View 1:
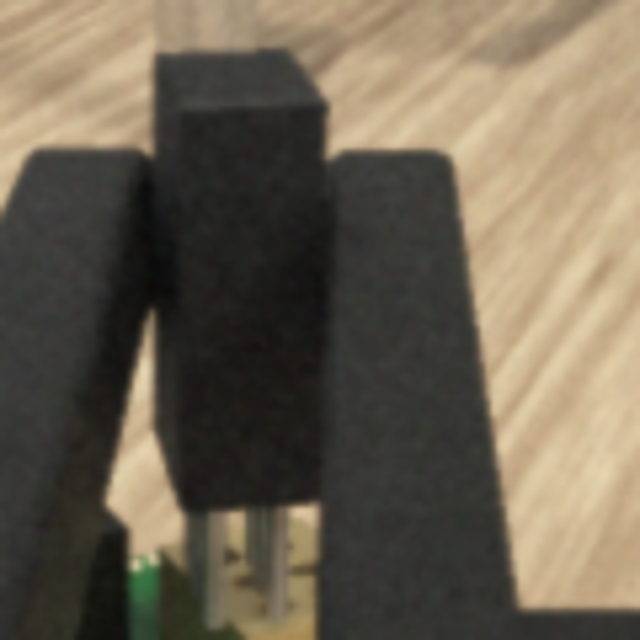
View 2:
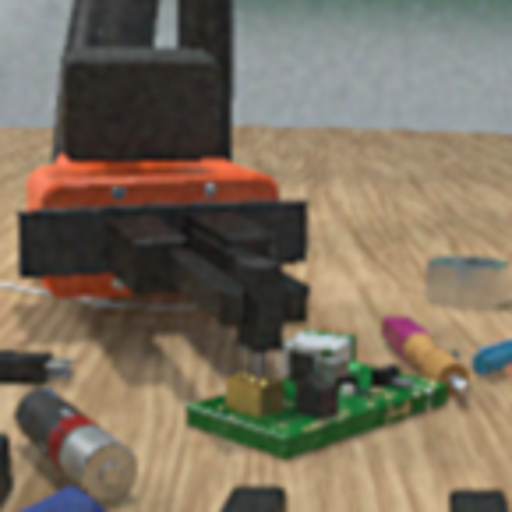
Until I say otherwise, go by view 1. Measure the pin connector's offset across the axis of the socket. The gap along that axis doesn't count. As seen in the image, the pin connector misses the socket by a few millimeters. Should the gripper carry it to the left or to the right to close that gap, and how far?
To the right, 2.3 mm

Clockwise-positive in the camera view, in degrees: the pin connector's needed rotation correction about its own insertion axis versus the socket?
-15°

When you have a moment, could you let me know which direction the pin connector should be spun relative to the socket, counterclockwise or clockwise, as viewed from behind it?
Counterclockwise

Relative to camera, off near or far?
Near

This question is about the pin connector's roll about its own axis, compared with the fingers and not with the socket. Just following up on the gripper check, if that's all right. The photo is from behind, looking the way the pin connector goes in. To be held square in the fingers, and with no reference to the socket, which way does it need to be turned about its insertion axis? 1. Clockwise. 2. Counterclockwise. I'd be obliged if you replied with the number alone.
1

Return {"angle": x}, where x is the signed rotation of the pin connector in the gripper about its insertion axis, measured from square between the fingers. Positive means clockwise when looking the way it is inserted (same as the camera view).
{"angle": -11}
